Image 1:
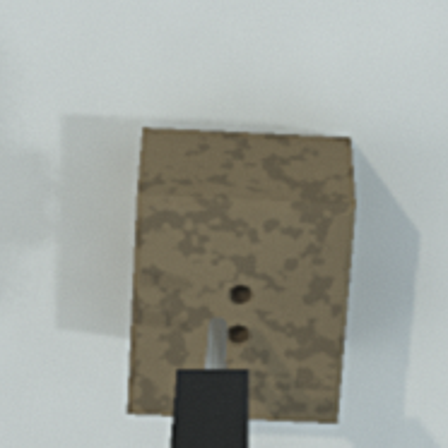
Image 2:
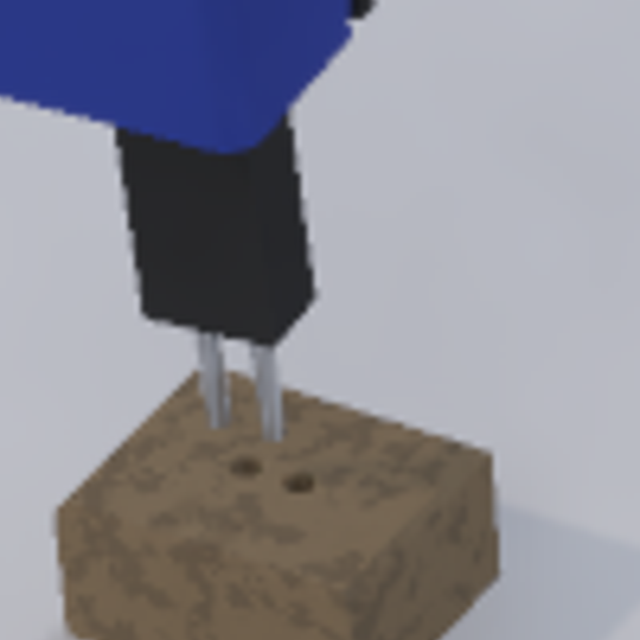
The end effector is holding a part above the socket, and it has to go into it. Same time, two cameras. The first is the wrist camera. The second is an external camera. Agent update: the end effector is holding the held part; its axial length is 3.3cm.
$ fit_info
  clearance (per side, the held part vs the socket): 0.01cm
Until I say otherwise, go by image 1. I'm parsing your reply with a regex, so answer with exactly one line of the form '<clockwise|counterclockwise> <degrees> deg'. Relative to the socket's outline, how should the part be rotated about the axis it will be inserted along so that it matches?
clockwise 4 deg
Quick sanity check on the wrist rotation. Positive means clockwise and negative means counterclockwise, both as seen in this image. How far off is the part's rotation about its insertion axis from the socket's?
-4°
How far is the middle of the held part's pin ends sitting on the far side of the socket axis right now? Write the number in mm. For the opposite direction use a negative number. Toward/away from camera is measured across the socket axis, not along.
-0.3
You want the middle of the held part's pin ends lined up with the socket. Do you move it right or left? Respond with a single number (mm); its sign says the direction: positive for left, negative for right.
-1.1
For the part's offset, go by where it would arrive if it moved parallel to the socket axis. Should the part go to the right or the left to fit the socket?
It should go to the right.
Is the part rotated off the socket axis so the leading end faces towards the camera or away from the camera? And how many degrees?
away, 2°
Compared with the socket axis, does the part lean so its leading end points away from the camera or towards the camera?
away
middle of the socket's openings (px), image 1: (239, 316)
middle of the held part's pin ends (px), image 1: (218, 346)
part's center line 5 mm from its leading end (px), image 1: (214, 407)
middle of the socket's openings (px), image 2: (272, 474)
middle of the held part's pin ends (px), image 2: (247, 428)
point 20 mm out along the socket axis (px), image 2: (237, 73)
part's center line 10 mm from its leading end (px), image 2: (218, 230)
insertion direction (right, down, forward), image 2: [0.01, 0.78, 0.62]
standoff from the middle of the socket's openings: 3.0 mm
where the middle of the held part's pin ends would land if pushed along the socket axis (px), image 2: (252, 486)
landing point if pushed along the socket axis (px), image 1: (219, 310)
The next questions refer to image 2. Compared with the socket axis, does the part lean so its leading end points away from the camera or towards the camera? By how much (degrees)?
0°
